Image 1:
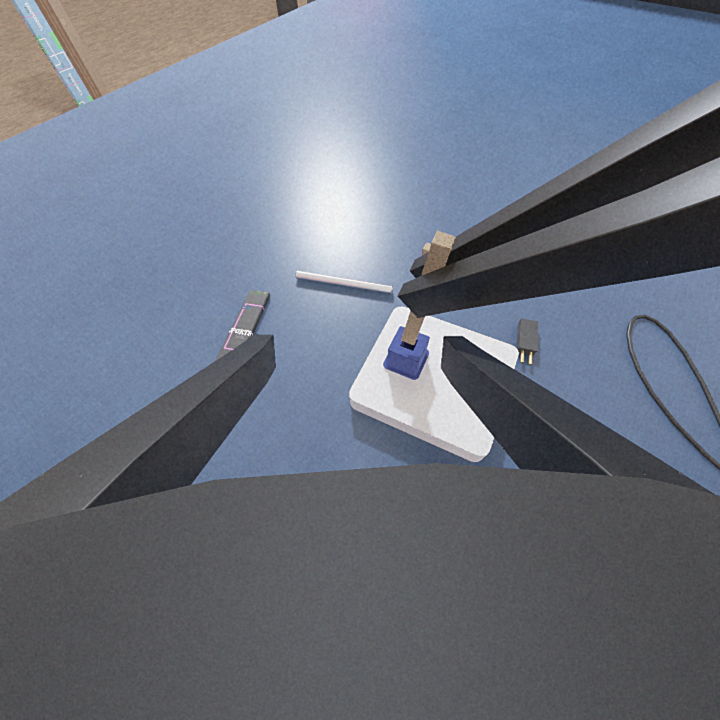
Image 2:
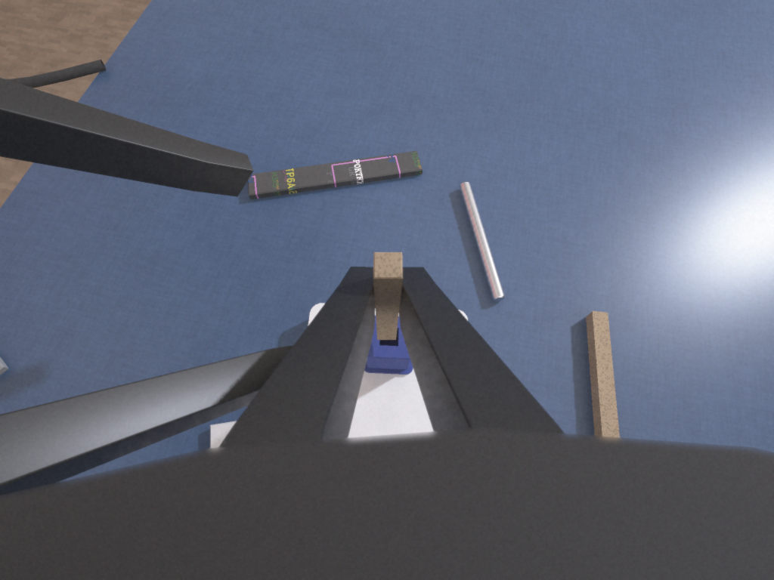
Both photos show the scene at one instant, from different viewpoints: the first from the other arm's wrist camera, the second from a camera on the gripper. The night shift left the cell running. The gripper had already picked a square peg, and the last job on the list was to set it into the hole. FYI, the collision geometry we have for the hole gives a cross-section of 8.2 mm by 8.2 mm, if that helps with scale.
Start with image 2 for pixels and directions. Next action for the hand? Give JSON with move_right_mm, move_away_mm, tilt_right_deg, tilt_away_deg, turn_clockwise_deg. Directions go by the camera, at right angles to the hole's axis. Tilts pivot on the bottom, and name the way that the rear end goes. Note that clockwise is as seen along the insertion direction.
{"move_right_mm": 1.1, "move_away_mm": 0.0, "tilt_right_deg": 0, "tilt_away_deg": 5, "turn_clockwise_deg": 3}
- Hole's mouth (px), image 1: (409, 343)
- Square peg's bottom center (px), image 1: (409, 337)
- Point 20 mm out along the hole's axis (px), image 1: (412, 322)
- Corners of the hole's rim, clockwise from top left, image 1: (405, 335), (418, 340), (413, 351), (399, 345)
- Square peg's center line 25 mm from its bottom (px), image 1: (418, 310)
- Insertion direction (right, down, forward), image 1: [0.02, 0.51, 0.86]
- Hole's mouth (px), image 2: (389, 336)
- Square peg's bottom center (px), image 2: (386, 331)
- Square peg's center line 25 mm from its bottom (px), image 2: (386, 313)
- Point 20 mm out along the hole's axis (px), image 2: (389, 319)
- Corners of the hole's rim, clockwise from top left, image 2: (380, 327), (398, 328), (398, 346), (379, 345)
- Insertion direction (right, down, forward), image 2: [-0.01, 0.41, 0.91]
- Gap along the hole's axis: 0.69 cm
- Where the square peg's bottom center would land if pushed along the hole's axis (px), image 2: (386, 336)
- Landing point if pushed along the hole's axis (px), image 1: (408, 344)
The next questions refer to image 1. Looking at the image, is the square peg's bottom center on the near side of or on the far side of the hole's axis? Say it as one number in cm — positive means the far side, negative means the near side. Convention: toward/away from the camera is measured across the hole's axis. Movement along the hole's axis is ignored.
-0.11
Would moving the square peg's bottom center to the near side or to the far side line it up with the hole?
Far side
